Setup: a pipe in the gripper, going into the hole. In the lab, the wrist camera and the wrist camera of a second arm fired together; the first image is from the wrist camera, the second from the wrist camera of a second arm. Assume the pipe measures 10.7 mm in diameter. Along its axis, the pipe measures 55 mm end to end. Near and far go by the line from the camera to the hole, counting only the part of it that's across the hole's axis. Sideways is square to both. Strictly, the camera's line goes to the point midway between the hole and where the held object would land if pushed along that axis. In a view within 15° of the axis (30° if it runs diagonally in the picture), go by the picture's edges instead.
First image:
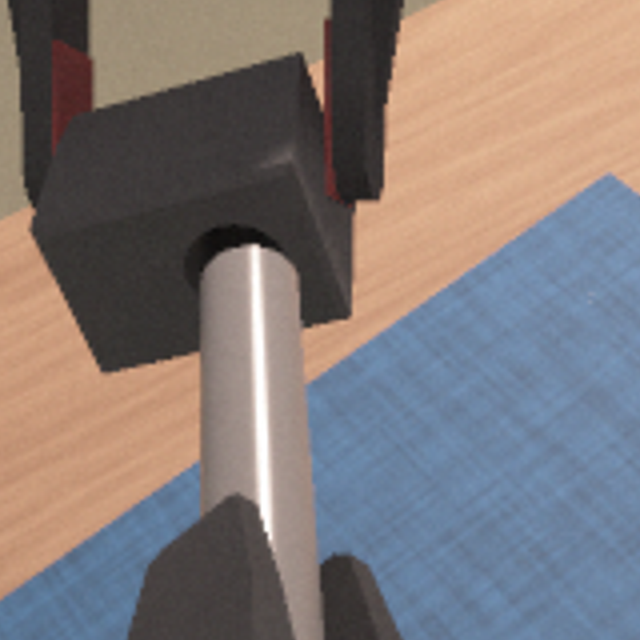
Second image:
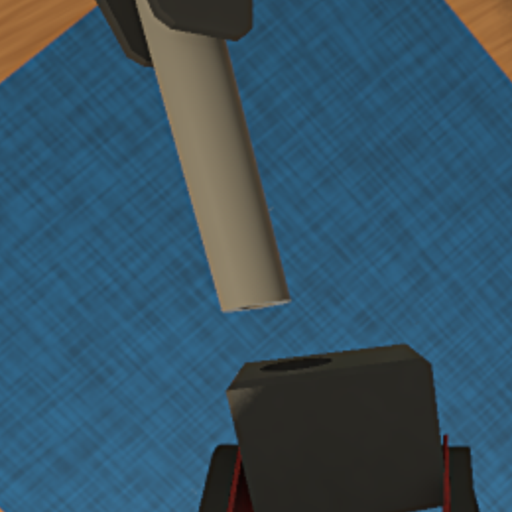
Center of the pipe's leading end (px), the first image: (249, 284)
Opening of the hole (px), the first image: (235, 268)
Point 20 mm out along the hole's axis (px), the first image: (221, 377)
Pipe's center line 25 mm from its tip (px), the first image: (255, 454)
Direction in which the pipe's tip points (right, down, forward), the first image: [0.00, -0.65, 0.76]
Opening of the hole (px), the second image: (296, 364)
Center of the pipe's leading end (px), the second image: (257, 306)
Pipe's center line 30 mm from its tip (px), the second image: (203, 104)
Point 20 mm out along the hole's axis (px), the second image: (273, 244)
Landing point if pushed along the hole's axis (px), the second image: (271, 371)
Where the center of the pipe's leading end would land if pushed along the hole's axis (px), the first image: (256, 228)

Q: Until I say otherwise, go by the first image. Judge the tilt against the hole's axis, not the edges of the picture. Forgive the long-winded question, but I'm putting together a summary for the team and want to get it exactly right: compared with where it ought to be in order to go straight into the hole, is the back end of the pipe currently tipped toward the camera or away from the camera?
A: Away

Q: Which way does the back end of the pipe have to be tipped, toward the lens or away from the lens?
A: Toward the lens

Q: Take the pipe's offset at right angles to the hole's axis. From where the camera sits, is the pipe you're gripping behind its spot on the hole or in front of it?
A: In front

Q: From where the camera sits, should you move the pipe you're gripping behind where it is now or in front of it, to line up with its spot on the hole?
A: Behind

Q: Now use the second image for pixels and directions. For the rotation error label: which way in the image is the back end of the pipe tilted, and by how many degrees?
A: Left, 3.1°
